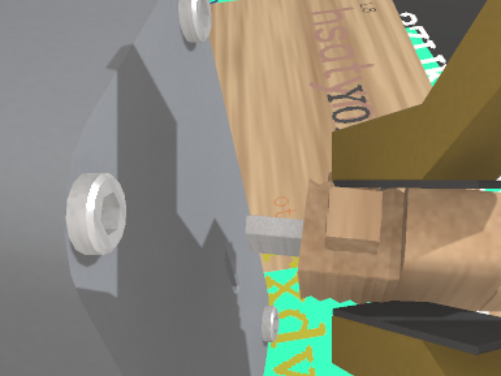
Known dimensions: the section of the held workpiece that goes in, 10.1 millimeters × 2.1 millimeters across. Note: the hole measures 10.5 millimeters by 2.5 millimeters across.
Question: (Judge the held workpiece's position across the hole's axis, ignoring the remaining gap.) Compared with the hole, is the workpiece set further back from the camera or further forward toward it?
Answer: Further forward
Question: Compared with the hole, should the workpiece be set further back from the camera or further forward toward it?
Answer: Further back
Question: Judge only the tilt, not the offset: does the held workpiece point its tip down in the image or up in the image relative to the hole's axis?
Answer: up
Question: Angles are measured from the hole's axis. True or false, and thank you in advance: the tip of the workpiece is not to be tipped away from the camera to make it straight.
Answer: False
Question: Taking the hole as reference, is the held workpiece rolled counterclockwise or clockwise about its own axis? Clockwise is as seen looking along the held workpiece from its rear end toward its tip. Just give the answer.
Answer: counterclockwise
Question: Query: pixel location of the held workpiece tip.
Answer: (249, 235)
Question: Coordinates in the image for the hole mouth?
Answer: (231, 271)
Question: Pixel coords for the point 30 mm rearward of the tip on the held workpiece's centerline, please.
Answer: (477, 258)
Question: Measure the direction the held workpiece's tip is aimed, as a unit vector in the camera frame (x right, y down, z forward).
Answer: [-0.99, -0.10, 0.03]
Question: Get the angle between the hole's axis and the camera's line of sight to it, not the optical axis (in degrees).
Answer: 75 degrees
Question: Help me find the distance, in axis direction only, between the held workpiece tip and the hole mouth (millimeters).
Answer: 5.4 mm
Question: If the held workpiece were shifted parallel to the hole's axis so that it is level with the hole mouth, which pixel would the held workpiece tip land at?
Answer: (209, 235)
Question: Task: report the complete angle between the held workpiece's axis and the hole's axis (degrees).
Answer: 7 degrees
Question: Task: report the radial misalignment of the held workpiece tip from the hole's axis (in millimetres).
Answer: 12.8 mm
